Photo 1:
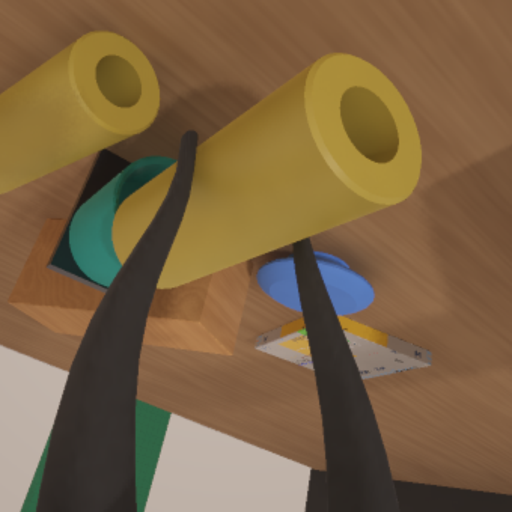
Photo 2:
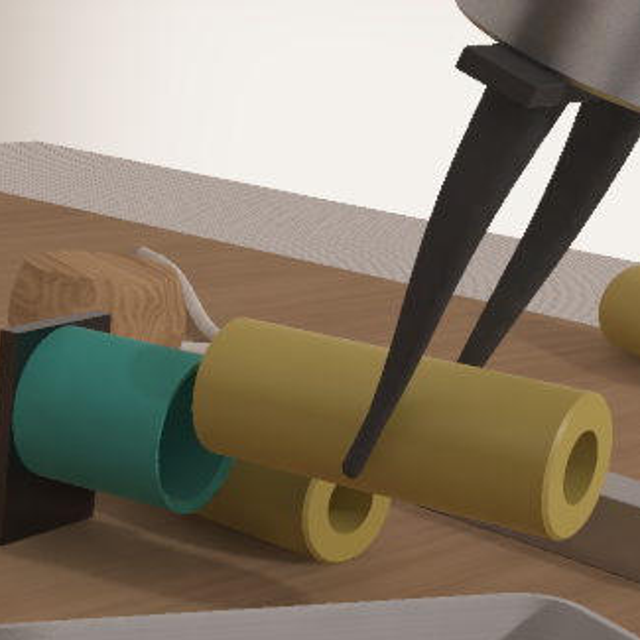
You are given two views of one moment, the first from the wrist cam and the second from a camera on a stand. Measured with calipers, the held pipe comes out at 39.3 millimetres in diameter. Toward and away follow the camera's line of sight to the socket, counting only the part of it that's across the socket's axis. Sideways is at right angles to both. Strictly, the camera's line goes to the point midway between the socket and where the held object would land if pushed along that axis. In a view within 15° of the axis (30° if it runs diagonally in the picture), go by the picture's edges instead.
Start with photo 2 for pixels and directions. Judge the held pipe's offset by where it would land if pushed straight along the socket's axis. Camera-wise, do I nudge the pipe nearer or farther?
farther
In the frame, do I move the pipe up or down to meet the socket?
down
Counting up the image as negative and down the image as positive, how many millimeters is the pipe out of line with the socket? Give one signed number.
-16.1 mm
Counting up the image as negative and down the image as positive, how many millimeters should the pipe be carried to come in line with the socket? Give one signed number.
+16.1 mm
